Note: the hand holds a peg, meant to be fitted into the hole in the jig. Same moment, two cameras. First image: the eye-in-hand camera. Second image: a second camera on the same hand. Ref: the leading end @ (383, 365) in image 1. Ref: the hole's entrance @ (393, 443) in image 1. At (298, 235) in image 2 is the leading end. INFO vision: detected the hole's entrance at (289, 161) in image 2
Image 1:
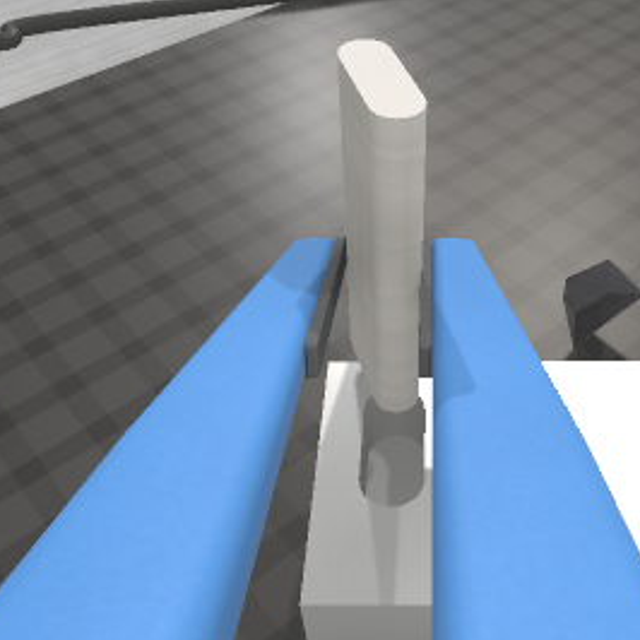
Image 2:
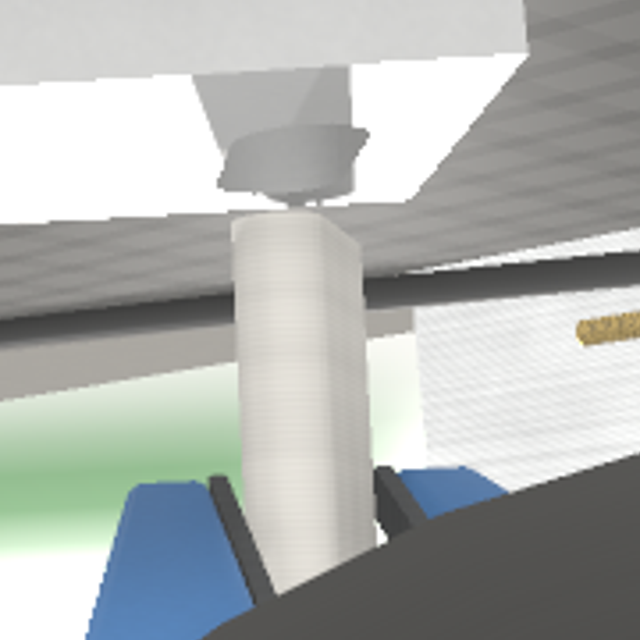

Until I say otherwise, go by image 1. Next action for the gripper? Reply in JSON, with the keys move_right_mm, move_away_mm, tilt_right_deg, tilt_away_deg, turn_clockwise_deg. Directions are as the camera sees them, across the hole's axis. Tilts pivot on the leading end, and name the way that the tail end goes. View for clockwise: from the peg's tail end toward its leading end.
{"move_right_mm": 0.9, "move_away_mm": -12.9, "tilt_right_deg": -2, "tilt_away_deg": 0, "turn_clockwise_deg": 21}
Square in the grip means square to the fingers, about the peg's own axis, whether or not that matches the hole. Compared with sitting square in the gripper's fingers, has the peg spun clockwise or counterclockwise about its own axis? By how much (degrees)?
counterclockwise, 21°
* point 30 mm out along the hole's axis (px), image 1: (386, 301)
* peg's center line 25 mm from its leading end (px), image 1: (382, 248)
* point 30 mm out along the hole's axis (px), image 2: (323, 581)
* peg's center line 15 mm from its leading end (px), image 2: (307, 428)
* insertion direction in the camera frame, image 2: [-0.05, -0.99, 0.16]
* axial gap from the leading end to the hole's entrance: 3.0 mm
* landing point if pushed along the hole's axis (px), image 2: (295, 197)
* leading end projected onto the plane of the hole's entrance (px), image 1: (384, 378)
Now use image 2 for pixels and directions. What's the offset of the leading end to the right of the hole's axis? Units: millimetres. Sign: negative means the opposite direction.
0.2
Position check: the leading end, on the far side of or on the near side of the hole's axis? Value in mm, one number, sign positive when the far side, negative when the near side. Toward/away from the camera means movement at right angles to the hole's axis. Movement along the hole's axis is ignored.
12.9
